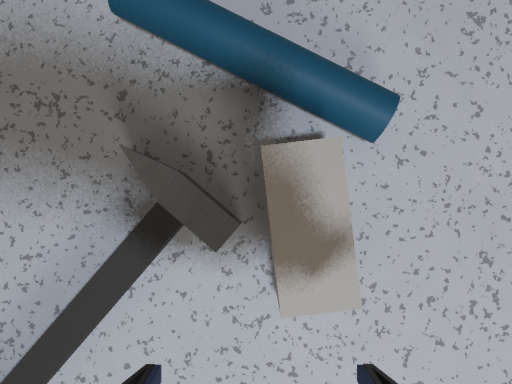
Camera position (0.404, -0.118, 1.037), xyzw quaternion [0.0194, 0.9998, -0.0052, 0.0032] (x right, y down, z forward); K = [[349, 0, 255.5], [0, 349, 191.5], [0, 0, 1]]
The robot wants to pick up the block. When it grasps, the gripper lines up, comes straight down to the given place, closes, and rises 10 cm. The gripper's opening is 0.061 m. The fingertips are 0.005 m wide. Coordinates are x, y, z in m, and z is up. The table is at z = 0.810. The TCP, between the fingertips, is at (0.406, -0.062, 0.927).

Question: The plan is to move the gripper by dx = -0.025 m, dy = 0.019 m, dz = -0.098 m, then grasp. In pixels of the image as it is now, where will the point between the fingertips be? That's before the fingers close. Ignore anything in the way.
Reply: (303, 319)

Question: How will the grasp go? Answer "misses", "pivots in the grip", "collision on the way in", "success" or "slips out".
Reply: misses

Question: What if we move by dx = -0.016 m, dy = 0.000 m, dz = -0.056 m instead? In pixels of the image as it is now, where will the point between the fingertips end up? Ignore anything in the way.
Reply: (292, 311)

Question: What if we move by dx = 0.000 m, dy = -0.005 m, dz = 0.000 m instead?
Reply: (258, 357)

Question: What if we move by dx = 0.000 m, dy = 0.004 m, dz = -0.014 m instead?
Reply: (259, 363)

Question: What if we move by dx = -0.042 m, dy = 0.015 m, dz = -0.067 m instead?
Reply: (343, 332)

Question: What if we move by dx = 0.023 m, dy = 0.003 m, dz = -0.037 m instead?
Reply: (205, 337)
